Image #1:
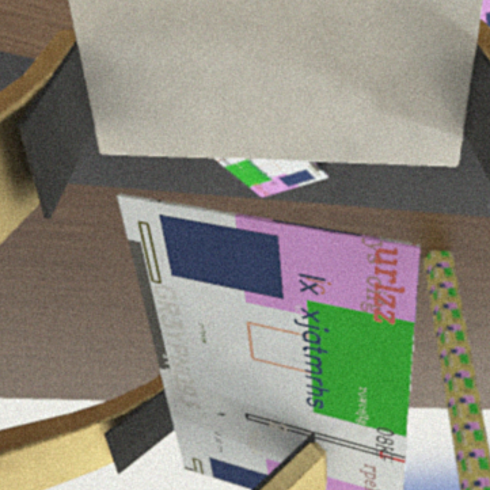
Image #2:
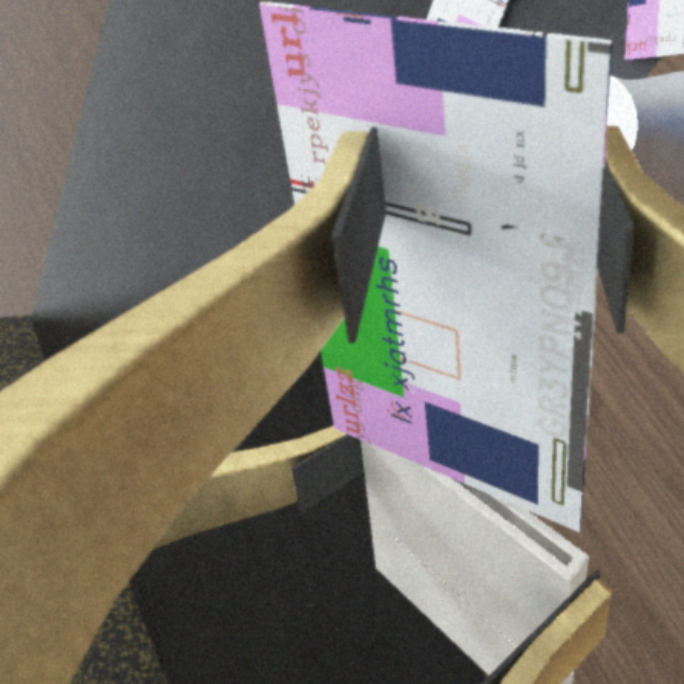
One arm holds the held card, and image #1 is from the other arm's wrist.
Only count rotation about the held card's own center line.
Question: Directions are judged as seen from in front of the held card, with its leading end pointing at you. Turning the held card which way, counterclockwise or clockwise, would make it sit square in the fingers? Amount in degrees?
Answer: 29° clockwise
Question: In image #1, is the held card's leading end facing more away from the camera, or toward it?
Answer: toward
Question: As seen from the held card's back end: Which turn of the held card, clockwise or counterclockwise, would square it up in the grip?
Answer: counterclockwise
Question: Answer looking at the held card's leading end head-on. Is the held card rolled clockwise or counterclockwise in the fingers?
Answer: counterclockwise
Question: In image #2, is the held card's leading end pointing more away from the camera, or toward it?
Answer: away
